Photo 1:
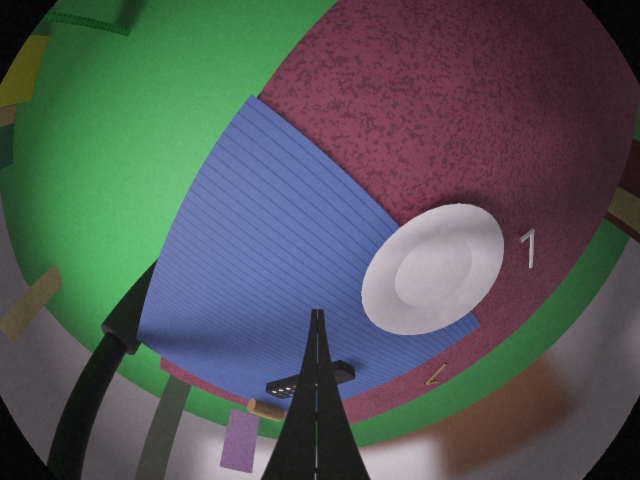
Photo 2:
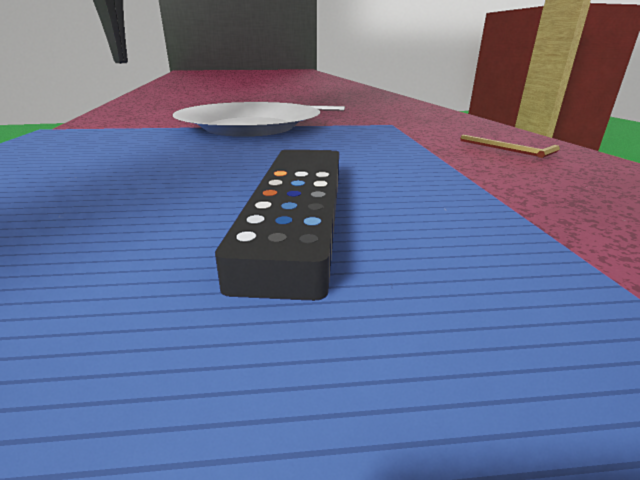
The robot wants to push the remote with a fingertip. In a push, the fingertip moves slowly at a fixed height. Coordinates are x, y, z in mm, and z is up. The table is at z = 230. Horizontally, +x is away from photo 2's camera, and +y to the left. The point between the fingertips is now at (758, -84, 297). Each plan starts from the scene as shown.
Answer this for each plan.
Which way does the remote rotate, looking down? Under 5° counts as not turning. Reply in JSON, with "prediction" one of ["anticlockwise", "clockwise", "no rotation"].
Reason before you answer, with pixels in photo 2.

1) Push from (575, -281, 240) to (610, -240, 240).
Center of mass: (297, 200)
Path: (372, 207) to (292, 184)
Looking along the push, its line passes 14 mm right of the center of mass.
Pushing on the right turns it counterclockwise.
Answer: {"prediction": "anticlockwise"}

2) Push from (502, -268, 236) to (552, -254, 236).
Center of mass: (297, 200)
Path: (358, 303) to (317, 234)
Looking along the push, its line passes 1 mm right of the center of mass.
The fingertip meets that side 71° from head-on, so it slides along it, and the force ends up left of the center of mass.
That turns it clockwise.
Answer: {"prediction": "clockwise"}

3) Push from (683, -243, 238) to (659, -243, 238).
Center of mass: (297, 200)
Path: (303, 154) to (302, 163)
The line of the push goes through the center of mass.
That leaves almost no lever to turn it.
Answer: {"prediction": "no rotation"}

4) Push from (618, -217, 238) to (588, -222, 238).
Center of mass: (297, 200)
Path: (256, 182) to (256, 200)
Looking along the push, its line passes 21 mm right of the center of mass.
The fingertip meets that side 77° from head-on, so it slides along it, and the force ends up near the center of mass.
Answer: {"prediction": "no rotation"}

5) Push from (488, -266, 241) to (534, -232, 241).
Center of mass: (297, 200)
Path: (358, 317) to (260, 243)
Looking along the push, its line passes 42 mm left of the center of mass.
Pushing on the left turns it clockwise.
Answer: {"prediction": "clockwise"}

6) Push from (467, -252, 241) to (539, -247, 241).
Center of mass: (297, 200)
Path: (306, 371) to (299, 237)
The line of the push goes through the center of mass.
That leaves almost no lever to turn it.
Answer: {"prediction": "no rotation"}
